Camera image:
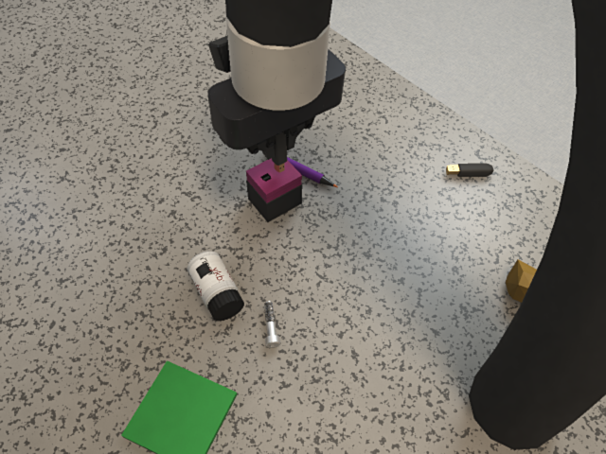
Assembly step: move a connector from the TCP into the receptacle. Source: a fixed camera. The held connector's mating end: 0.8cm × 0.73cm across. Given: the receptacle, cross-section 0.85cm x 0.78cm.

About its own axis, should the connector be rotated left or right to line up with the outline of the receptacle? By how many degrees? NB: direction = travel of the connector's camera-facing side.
Can't tell exactly from this view: somewhere between 29° left and 7° right. I'd look again from closer, or from another side.
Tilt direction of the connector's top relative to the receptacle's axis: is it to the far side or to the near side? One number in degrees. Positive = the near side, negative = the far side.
-2
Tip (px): [280, 169]
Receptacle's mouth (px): [266, 177]
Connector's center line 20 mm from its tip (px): [279, 154]
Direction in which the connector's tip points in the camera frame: [0.00, 0.60, 0.80]
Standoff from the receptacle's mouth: 8.5 mm
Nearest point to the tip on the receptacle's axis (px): [265, 171]
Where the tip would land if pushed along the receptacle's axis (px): [280, 175]
